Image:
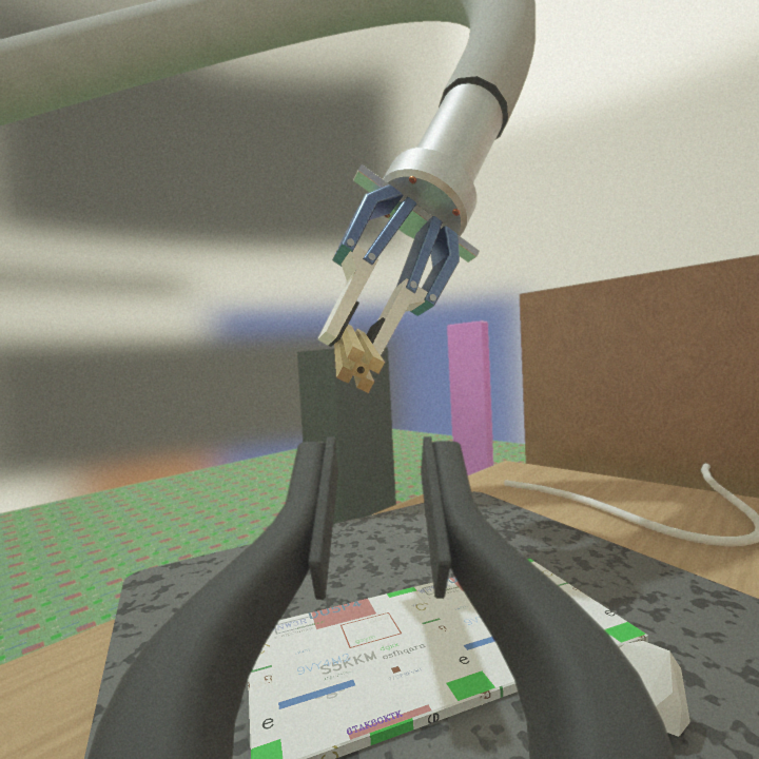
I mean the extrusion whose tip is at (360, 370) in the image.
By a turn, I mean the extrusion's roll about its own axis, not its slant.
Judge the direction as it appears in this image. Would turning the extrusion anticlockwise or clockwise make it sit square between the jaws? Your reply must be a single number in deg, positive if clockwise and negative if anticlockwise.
4
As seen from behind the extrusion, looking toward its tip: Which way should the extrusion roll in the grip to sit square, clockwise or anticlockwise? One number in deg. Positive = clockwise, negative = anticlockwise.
-4
